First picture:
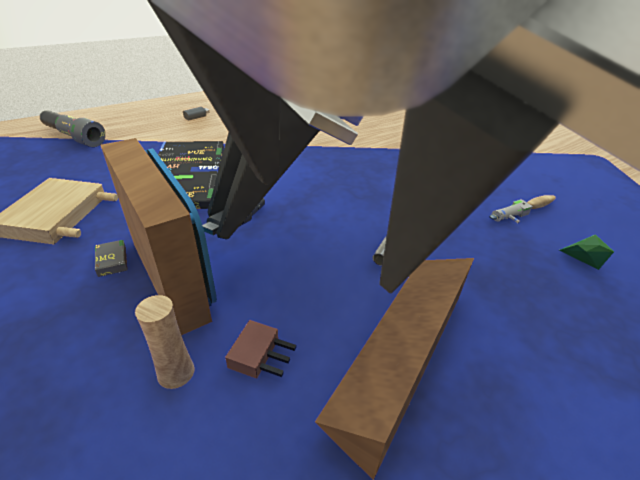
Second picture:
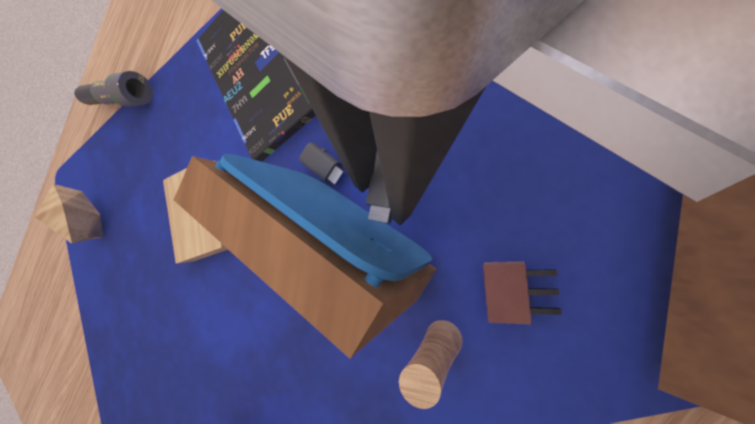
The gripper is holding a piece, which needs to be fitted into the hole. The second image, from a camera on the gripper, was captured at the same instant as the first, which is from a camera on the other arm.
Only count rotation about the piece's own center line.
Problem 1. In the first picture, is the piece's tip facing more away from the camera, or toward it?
toward
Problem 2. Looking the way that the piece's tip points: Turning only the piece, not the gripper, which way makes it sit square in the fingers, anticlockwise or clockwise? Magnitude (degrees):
anticlockwise, 11°
